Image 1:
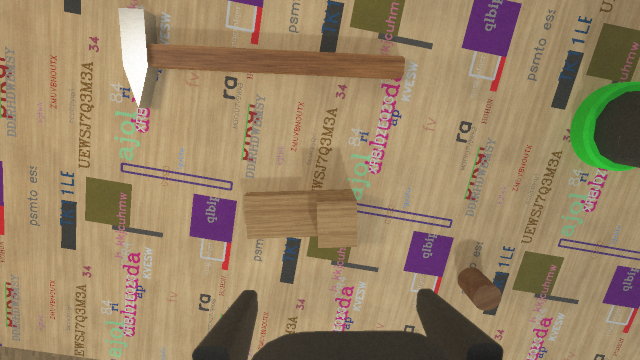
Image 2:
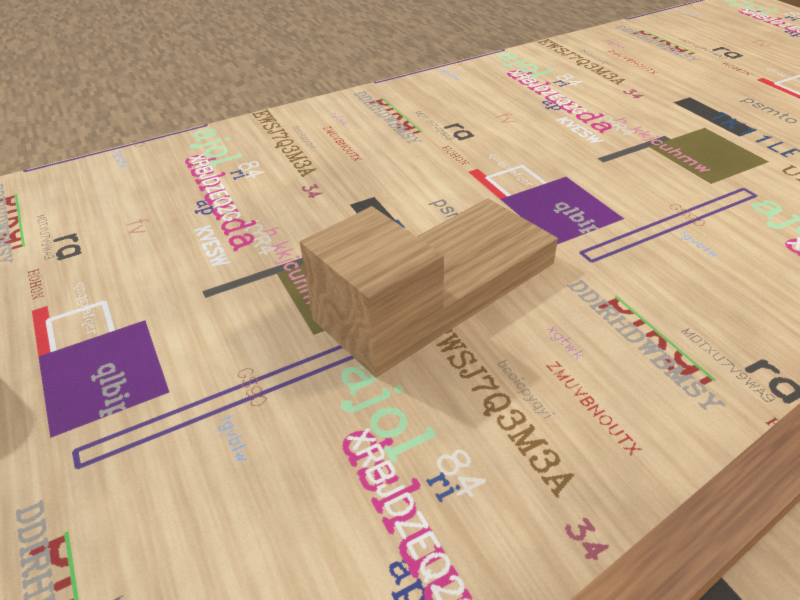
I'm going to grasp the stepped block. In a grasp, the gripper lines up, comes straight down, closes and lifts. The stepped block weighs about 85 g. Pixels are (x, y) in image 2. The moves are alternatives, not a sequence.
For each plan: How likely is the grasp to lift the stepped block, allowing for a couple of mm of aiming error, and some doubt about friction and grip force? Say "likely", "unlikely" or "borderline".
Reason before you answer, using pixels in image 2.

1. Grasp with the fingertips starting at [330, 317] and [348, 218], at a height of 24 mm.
Way in: a finger hits the stepped block at [344, 278].
Answer: unlikely

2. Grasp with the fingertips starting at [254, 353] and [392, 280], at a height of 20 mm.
Way in: a finger hits the stepped block at [385, 229].
Answer: unlikely

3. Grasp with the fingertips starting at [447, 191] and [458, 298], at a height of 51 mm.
Way in: clear.
Between the pads: nothing. They close 6 mm short of it.
Answer: unlikely
